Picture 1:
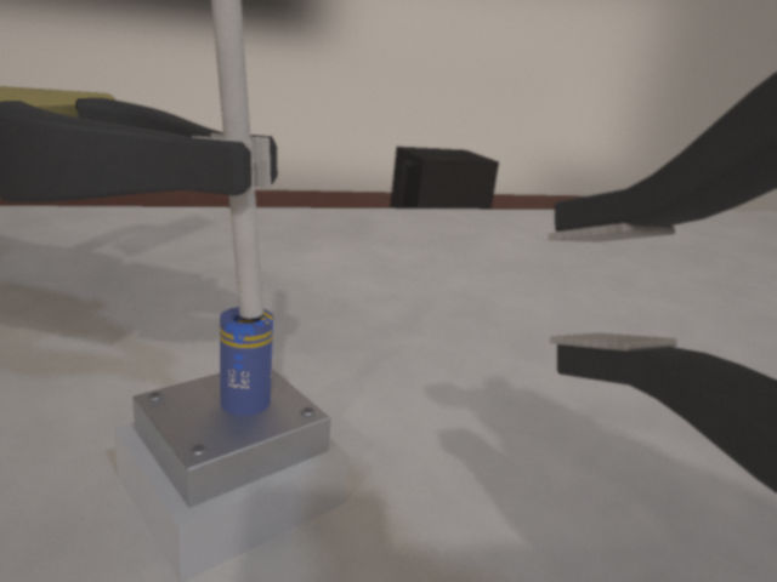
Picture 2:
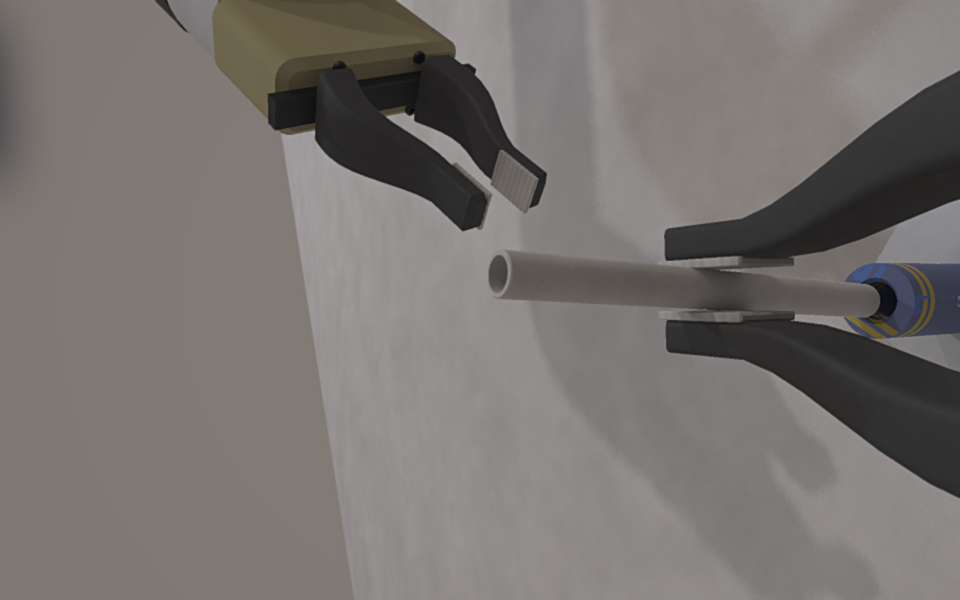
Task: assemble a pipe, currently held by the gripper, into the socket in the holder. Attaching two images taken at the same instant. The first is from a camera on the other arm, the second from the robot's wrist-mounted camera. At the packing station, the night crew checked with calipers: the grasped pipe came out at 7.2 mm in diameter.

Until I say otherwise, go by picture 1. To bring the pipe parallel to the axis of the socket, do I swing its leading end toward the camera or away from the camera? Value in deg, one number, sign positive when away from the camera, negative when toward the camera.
-1
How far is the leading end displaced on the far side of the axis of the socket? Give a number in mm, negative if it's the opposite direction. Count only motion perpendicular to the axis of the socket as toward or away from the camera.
-0.8
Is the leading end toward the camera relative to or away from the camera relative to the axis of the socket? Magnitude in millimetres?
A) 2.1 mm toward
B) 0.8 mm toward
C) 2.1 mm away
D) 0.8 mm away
B
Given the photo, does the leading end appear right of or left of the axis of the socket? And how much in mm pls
Right, 1.4 mm
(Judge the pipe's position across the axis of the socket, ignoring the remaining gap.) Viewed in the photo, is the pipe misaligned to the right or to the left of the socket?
Right
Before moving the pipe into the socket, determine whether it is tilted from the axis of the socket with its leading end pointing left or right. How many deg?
Right, 5°
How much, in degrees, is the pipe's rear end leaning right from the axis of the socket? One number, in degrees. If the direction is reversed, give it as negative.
-5
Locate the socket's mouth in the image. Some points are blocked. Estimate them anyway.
(246, 316)
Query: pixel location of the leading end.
(251, 312)
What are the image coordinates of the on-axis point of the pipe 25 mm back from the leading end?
(245, 236)
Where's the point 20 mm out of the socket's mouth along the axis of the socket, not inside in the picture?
(247, 256)
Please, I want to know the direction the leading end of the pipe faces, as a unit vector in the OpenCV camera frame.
[-0.02, 0.91, 0.40]
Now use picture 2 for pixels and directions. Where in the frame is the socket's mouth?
(875, 300)
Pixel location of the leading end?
(862, 300)
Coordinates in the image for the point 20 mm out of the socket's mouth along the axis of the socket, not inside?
(811, 302)
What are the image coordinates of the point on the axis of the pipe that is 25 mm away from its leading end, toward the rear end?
(788, 295)
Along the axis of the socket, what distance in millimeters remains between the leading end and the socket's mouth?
1.7 mm
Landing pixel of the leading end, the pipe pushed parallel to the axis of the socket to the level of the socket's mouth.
(867, 300)
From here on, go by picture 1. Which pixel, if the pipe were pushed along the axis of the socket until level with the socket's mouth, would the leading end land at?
(251, 317)
